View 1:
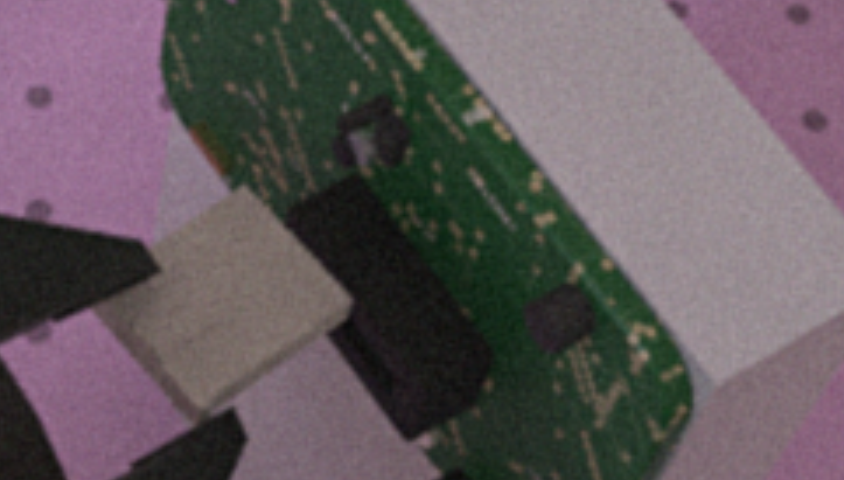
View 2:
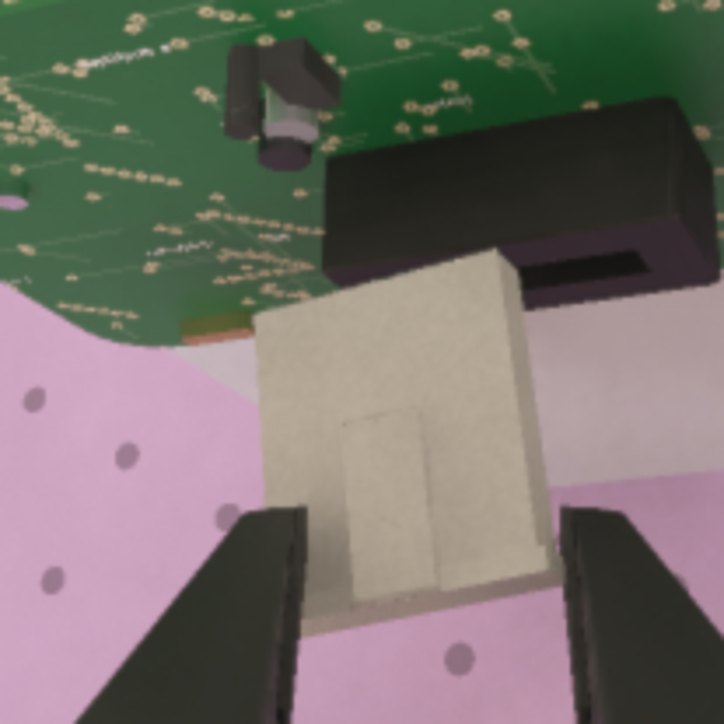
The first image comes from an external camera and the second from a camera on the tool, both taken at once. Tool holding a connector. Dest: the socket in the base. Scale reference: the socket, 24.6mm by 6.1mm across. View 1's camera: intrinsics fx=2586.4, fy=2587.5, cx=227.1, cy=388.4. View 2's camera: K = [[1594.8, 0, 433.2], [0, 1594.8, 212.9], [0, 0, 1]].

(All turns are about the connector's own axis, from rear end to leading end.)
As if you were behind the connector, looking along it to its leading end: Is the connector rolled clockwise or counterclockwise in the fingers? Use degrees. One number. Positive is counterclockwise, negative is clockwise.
22
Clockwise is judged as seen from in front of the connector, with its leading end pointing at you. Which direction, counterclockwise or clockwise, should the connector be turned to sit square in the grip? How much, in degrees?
22° counterclockwise
